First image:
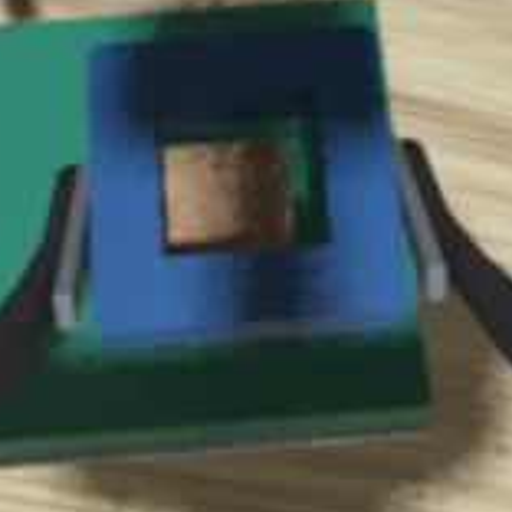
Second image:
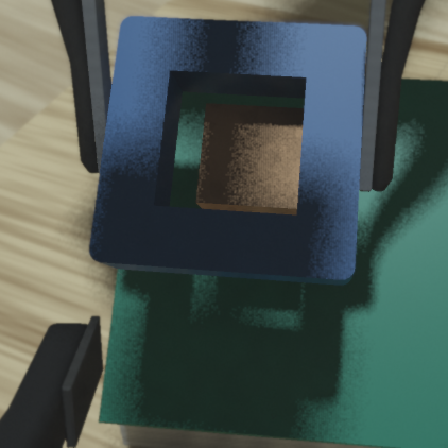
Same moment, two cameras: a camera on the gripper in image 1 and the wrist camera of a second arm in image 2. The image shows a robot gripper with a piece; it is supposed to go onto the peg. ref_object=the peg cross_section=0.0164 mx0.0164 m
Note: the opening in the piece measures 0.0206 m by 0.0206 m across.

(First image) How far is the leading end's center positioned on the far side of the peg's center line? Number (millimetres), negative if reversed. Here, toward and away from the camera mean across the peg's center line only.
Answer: 0.4

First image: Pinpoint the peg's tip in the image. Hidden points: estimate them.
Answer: x=228, y=200

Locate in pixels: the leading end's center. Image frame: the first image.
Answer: x=242, y=195

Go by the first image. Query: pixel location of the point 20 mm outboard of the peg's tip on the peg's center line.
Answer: x=222, y=148

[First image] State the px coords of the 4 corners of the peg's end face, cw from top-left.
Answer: x=164, y=148, x=284, y=138, x=295, y=255, x=170, y=265

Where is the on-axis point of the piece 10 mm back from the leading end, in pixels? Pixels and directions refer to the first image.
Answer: x=240, y=171

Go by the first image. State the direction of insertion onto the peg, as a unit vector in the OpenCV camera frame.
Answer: [0.03, 0.40, 0.91]

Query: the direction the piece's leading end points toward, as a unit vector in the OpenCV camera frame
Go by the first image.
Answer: [0.03, 0.40, 0.91]

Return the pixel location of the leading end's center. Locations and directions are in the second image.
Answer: x=239, y=156

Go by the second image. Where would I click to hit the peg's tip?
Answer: x=251, y=154

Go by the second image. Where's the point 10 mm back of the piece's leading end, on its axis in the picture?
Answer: x=231, y=141

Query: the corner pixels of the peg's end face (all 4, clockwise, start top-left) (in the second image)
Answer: x=206, y=103, x=306, y=108, x=299, y=209, x=195, y=202

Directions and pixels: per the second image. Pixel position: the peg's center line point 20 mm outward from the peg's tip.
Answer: x=237, y=120

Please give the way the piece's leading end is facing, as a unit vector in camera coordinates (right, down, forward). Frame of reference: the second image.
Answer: [0.07, 0.26, 0.96]

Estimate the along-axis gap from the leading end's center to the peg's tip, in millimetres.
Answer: 0.2

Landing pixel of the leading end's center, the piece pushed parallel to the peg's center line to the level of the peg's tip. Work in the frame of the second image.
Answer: x=239, y=157

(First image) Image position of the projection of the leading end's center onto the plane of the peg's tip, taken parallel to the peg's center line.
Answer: x=242, y=196
